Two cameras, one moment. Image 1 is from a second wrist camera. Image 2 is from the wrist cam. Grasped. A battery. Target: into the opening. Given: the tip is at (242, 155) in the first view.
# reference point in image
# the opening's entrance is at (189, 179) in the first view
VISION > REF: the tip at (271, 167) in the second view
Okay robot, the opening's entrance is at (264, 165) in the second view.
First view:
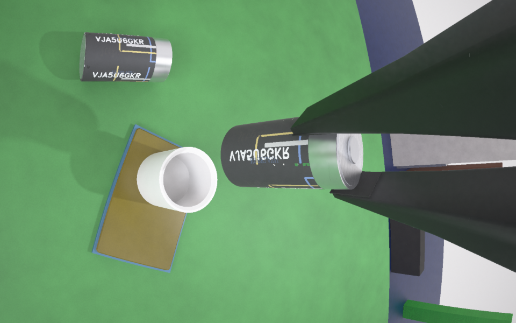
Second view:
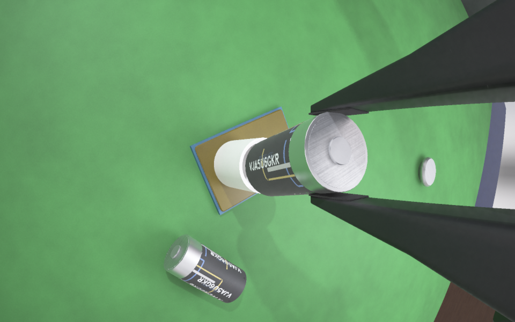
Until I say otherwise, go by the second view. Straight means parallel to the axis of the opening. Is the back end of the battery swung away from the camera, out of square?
No

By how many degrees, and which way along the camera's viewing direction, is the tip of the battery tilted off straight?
7.9° away from the camera

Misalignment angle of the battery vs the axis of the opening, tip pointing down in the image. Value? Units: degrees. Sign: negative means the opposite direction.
8.0

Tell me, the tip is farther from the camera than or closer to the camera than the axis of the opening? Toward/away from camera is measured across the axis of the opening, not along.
Closer

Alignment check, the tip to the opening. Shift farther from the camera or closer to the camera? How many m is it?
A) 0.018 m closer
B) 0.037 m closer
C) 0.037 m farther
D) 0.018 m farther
D
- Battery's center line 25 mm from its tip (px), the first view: (281, 153)
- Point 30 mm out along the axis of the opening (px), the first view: (216, 179)
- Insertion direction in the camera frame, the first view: [-0.66, 0.05, 0.75]
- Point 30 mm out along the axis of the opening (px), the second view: (289, 167)
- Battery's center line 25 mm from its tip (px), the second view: (293, 162)
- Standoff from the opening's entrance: 0.036 m
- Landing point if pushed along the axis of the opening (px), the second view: (242, 165)
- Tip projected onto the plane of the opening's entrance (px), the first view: (207, 159)

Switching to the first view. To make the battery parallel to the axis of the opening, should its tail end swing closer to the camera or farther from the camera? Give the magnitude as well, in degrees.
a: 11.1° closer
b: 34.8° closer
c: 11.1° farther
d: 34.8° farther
a

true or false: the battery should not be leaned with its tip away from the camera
false
